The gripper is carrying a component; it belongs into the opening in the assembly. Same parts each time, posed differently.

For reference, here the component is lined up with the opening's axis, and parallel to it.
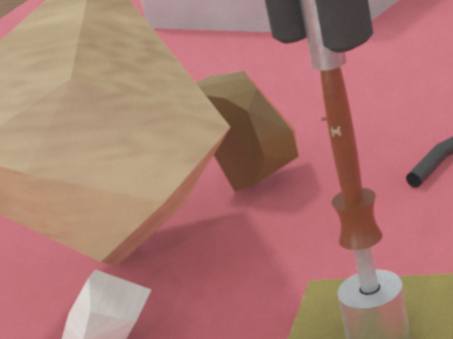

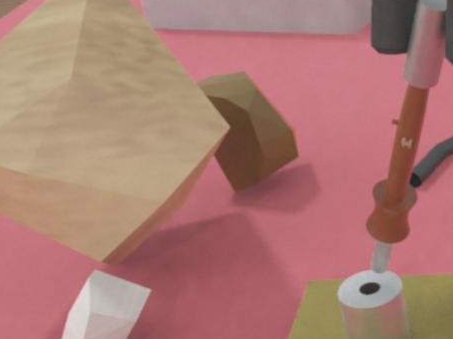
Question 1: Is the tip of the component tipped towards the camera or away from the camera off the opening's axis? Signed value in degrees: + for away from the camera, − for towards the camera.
18

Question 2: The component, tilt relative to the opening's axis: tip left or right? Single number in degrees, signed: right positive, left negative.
-15

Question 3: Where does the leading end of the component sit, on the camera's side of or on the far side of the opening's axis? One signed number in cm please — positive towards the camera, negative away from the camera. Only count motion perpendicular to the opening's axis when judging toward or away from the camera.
-0.2
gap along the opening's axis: 0.3 cm

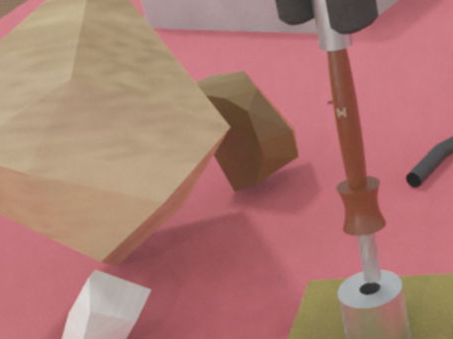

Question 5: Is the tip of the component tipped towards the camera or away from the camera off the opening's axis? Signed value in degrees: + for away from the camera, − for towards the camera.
-6

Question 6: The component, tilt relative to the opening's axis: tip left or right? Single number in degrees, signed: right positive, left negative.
-1

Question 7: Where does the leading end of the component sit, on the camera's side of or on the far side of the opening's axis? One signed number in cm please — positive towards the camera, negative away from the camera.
-0.1
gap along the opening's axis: 0.2 cm

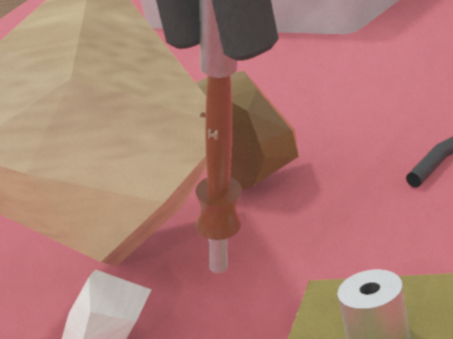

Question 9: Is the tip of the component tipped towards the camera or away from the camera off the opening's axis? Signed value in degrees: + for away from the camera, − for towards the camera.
15

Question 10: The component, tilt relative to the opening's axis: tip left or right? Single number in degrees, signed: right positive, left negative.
-11

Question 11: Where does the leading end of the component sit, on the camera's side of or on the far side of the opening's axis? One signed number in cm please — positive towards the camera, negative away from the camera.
-1.0
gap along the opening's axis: 0.8 cm

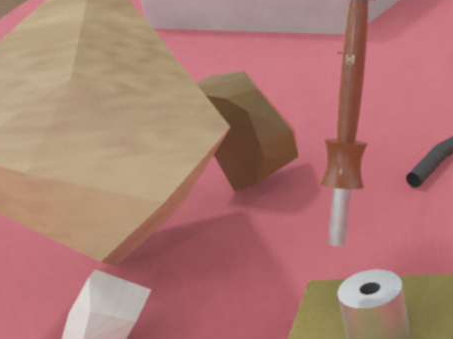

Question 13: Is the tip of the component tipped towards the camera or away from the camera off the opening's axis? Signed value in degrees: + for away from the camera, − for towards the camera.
-19

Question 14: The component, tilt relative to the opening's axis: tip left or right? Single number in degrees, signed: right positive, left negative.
-16

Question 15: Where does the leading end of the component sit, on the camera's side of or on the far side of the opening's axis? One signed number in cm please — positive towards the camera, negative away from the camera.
-0.2
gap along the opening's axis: 1.1 cm
